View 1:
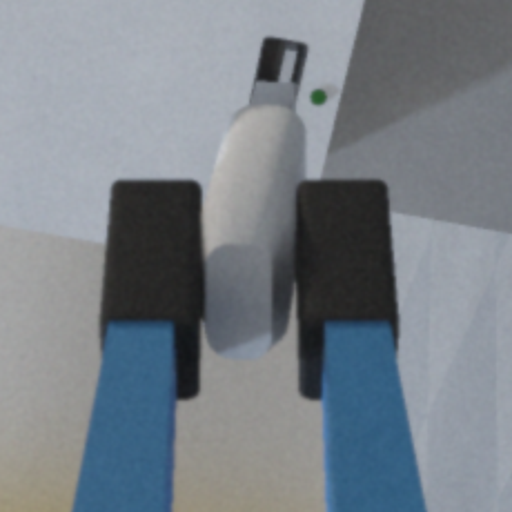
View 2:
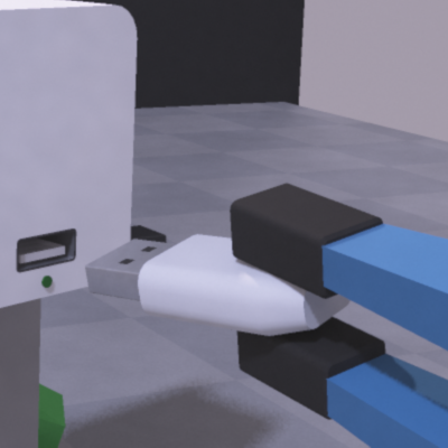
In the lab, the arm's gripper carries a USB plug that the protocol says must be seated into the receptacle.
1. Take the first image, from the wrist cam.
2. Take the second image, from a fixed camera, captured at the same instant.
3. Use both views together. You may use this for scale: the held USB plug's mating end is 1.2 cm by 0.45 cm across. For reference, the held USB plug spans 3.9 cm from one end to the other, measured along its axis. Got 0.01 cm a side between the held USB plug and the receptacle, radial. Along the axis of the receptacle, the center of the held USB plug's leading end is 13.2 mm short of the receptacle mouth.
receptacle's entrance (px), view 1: [275, 88]
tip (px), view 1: [276, 131]
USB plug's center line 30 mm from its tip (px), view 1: [248, 257]
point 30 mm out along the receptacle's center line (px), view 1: [271, 217]
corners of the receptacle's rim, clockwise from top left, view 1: [266, 38], [305, 46], [284, 137], [246, 129]
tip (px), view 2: [111, 265]
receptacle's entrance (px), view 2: [46, 250]
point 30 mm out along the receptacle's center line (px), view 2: [188, 290]
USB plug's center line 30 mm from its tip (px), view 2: [273, 288]
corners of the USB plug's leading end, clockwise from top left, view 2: [83, 265], [133, 238], [138, 265], [88, 293]
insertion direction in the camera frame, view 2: [-0.71, -0.16, 0.69]
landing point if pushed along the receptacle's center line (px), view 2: [52, 248]
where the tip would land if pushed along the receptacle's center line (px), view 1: [277, 79]
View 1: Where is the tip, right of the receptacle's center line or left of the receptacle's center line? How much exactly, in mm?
right, 0.2 mm
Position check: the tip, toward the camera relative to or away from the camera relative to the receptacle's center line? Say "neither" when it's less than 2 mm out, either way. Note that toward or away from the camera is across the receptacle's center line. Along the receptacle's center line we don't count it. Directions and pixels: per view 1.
neither
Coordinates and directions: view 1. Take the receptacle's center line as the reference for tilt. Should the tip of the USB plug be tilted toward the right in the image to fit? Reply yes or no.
no
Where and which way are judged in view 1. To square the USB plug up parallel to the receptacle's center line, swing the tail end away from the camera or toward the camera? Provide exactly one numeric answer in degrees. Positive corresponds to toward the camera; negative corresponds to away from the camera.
-3.9
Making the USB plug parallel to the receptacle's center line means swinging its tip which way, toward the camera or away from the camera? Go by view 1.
toward
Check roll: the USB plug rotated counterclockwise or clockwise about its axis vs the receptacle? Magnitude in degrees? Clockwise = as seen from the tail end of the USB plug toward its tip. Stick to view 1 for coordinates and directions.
counterclockwise, 10.9°
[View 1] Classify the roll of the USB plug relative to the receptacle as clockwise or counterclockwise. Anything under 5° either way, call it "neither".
counterclockwise
